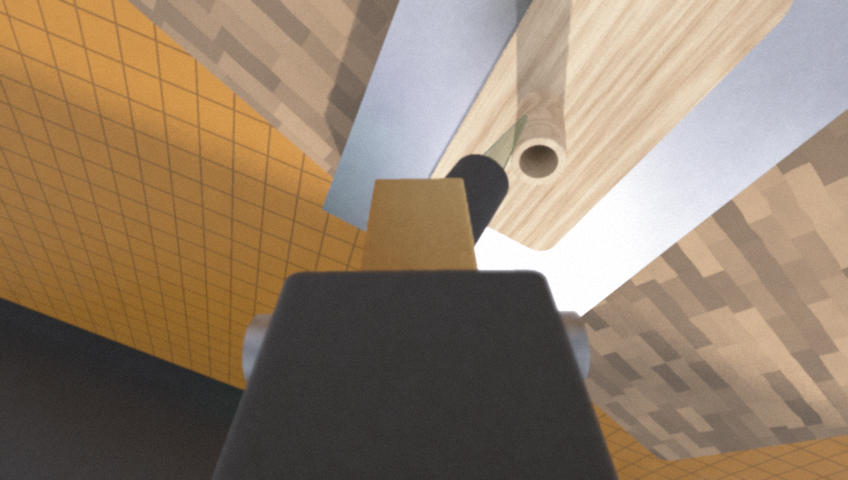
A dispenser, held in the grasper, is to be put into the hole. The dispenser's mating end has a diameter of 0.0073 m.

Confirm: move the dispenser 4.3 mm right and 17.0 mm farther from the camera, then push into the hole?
Not yet. Swing the dispenser's tail end 15 degrees right, pivoting on its tip. Then make that move, and guide it straight in.
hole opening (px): (538, 162)
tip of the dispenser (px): (525, 117)
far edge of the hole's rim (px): (537, 178)
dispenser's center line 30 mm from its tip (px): (484, 174)
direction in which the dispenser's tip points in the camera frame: [0.45, -0.61, 0.65]
